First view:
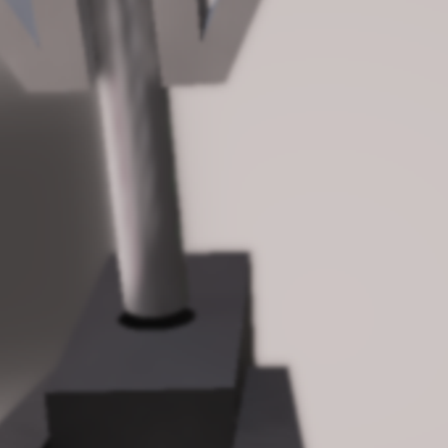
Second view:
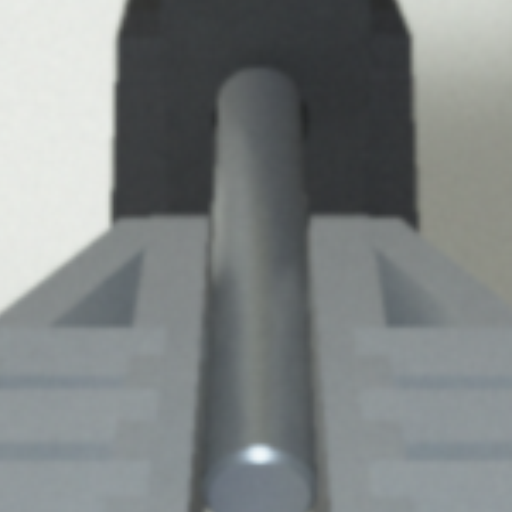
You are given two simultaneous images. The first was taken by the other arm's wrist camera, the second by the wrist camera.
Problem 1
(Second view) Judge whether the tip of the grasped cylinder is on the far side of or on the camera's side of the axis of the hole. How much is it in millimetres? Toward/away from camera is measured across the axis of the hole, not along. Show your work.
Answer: The second view: tip at (259, 100), hole at (260, 121)
The first view: tip at (157, 305), hole at (156, 317)
Let g be the gap along the axis, d the offset away from the second view's camera, and s the offset to the right in the second view
s ≈ 0.0 mm
In the second view it looks -1.5 mm out along the axis: 0.43 g + 0.9 d = -1.5
In the first view it looks 1.1 mm out along the axis: 0.94 g - 0.34 d - 0.03 s = 1.1
Solving: g = 0.5 mm, d = -1.9 mm
Answer: Camera's side, 1.9 mm
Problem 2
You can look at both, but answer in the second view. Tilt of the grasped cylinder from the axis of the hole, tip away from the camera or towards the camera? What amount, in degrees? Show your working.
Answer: If it were straight, the grasped cylinder would be seen about 24° from end-on
It's seen about 31° from end-on
Its rear end leans 31 - 24 = 7° away from the camera, so its tip points towards the camera
Answer: Towards, 7 degrees
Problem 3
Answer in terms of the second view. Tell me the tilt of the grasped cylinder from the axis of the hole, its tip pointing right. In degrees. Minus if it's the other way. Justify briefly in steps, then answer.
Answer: Tip at (259, 100)
30 mm back along its center line: (259, 384)
If it were straight, that would be at (270, 331)
The difference has a component of 13.2 px left
At about 18.47 px/mm, that's 13.2 / 18.47 = 0.7 mm
Its rear end leans asin(0.7 / 30) = 1° that way, so its tip points right
Answer: 1
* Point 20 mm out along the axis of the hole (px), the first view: (141, 94)
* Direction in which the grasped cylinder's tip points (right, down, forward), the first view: [0.04, 0.89, 0.45]
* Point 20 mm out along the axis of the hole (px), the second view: (267, 262)
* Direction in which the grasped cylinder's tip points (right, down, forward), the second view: [0.00, -0.53, 0.85]
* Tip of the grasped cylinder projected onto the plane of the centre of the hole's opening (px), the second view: (259, 97)
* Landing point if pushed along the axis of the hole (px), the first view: (158, 310)
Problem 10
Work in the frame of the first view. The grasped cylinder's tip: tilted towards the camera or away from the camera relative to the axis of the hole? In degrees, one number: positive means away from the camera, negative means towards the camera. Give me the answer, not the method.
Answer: 7
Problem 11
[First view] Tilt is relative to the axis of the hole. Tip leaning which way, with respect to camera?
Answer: Away from the camera.
